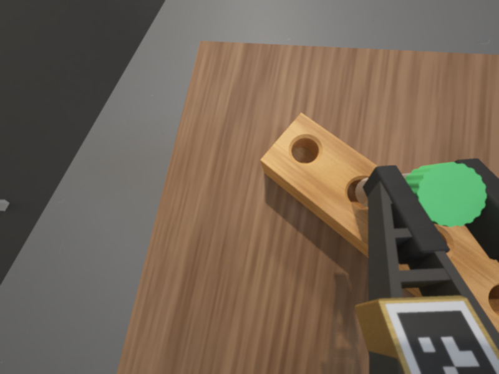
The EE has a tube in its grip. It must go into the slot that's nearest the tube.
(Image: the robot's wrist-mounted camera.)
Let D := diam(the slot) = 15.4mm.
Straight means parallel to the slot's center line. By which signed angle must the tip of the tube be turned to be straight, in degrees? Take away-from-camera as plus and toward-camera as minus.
+2.5°
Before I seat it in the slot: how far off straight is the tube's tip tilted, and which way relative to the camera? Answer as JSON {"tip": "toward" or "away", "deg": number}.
{"tip": "toward", "deg": 2.5}
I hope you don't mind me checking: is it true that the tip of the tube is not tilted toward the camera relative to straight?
No
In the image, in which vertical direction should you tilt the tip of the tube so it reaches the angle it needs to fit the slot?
Down
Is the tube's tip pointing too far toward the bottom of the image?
No
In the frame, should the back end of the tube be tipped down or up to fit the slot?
up
